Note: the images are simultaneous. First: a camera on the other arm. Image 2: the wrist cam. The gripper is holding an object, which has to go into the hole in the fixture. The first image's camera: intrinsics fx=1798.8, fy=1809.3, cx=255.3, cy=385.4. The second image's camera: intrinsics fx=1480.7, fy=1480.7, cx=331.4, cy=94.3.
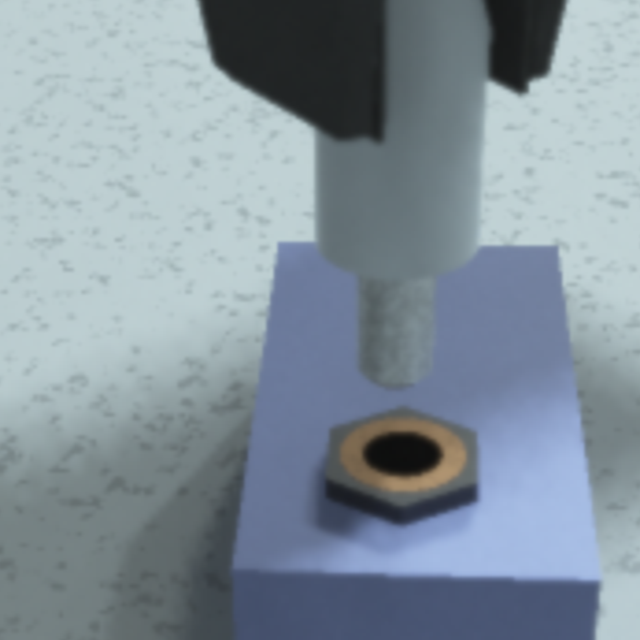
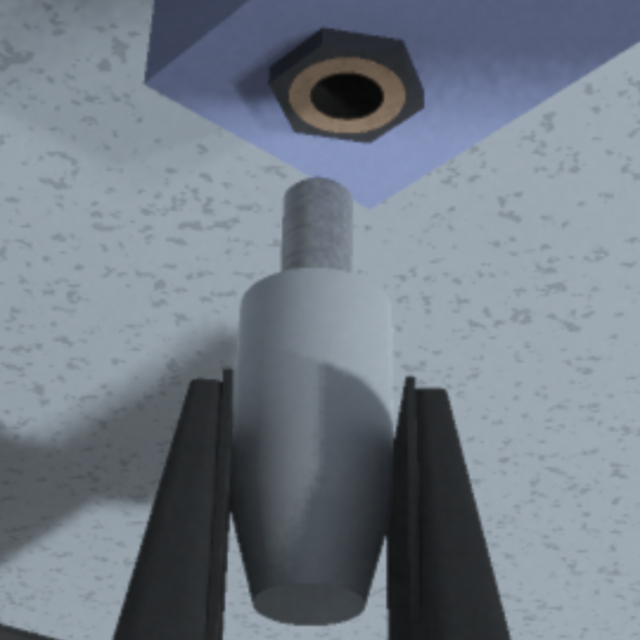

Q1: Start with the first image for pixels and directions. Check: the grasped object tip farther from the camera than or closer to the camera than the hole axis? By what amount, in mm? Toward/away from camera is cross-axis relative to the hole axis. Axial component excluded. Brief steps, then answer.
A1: The first image: leading end at (394, 374), hole at (402, 454)
The second image: leading end at (318, 191), hole at (347, 96)
Let g be the gap along the axis, d the offset away from the first image's camera, and s the offset to the right in the first image
s ≈ -0.7 mm
In the first image it looks 5.7 mm out along the axis: 0.82 g + 0.58 d = 5.7
In the second image it looks 7.6 mm out along the axis: 0.76 g - 0.48 d + 0.44 s = 7.6
Solving: g = 8.8 mm, d = -2.6 mm
Final answer: 2.6 mm closer
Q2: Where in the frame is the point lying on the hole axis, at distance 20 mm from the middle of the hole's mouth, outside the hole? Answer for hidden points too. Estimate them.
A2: (408, 219)
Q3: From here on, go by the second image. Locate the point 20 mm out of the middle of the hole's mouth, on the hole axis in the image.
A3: (345, 302)
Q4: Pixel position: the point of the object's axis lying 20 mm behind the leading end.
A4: (313, 418)
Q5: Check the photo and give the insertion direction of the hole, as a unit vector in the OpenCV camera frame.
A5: [0.01, -0.76, 0.65]
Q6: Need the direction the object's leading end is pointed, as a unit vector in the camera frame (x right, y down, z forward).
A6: [0.01, -0.76, 0.65]
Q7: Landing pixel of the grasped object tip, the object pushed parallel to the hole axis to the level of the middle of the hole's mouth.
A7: (320, 106)
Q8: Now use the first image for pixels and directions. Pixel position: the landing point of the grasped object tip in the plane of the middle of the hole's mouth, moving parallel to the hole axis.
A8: (392, 473)
